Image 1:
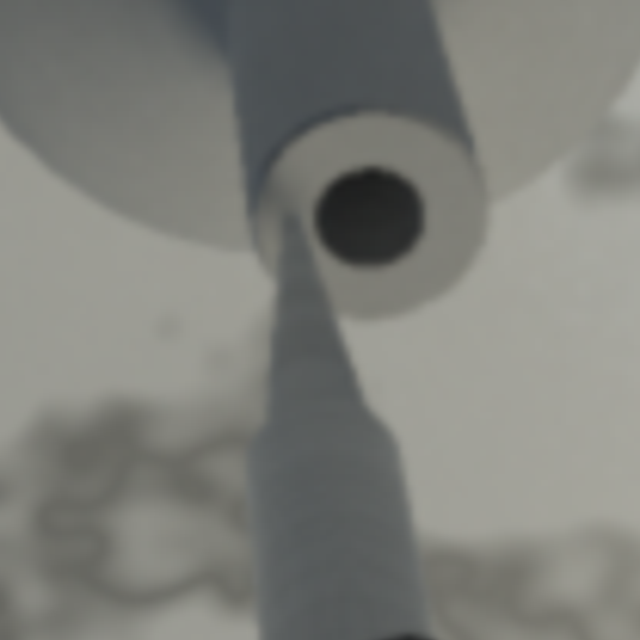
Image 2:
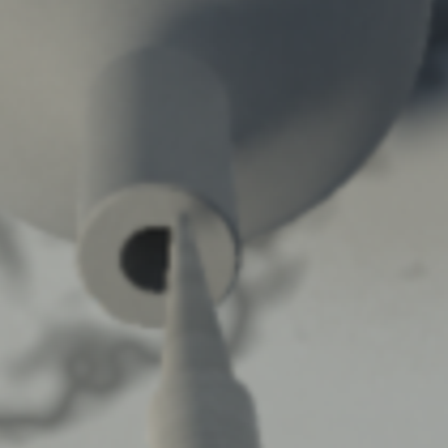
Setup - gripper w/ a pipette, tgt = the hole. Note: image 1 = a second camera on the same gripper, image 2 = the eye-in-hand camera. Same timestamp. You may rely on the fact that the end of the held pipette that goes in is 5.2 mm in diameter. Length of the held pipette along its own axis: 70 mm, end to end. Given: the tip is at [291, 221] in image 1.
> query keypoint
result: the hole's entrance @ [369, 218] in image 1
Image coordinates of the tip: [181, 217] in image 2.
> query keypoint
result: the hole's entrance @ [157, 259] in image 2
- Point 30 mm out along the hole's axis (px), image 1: [436, 535]
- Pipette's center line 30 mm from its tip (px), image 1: [330, 519]
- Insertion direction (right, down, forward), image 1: [0.01, -0.33, 0.94]
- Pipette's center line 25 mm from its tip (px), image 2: [200, 408]
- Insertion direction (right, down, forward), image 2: [0.05, -0.38, 0.92]
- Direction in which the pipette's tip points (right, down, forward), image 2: [0.01, -0.38, 0.92]
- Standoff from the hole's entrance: 0.2 mm
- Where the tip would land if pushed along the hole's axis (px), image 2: [181, 216]
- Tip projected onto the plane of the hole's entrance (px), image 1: [291, 220]
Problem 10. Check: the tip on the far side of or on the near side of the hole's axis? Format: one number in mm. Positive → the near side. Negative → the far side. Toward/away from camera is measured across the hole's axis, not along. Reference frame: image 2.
+3.6
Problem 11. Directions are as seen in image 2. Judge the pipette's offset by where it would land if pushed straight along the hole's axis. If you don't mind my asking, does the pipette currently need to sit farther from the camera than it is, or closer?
farther
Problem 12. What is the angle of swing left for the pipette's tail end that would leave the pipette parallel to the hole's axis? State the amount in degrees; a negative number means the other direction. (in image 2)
+2
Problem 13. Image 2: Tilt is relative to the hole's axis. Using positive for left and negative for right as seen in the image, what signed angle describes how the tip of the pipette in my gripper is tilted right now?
2°
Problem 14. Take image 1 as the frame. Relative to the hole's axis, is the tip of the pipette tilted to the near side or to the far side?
Far side
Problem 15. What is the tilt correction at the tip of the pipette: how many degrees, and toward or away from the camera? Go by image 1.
2° toward the camera
